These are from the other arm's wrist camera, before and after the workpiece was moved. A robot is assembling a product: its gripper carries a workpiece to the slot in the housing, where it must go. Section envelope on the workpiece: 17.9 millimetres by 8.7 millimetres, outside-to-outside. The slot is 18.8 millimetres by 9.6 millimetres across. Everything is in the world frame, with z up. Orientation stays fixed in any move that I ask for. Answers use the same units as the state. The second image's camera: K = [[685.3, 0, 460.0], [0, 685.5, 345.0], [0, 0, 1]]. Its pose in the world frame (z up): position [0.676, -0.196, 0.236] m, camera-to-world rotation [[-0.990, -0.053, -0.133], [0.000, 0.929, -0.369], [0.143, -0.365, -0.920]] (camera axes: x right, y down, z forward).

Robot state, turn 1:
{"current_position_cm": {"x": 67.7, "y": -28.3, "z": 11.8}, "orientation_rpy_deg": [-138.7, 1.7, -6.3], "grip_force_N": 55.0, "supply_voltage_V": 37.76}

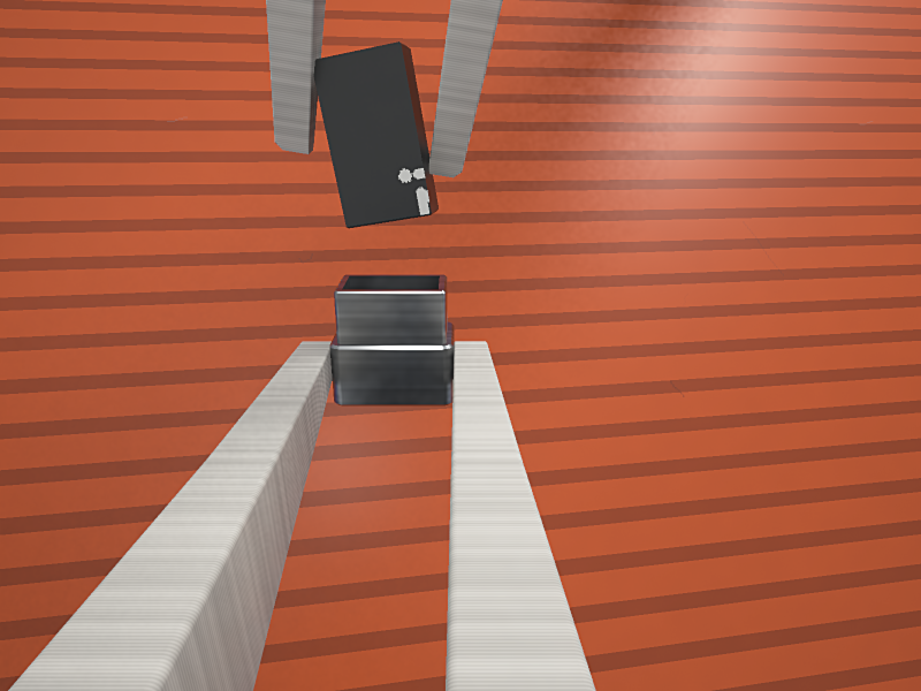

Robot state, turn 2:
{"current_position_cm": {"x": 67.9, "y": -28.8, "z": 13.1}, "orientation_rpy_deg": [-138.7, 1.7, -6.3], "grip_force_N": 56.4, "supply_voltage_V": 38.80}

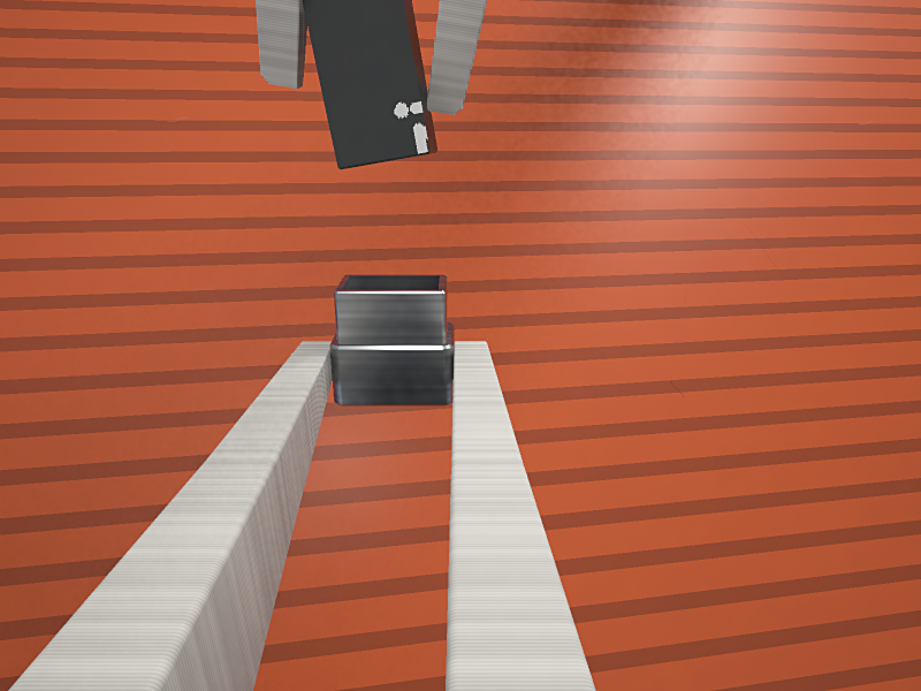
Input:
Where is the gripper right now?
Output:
{"x": 67.9, "y": -28.8, "z": 13.1}
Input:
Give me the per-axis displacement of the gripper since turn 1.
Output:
{"x": 0.2, "y": -0.5, "z": 1.3}
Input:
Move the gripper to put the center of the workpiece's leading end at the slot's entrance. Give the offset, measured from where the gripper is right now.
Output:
{"x": -0.2, "y": 1.9, "z": -1.4}
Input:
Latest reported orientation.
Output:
[-138.7, 1.7, -6.3]
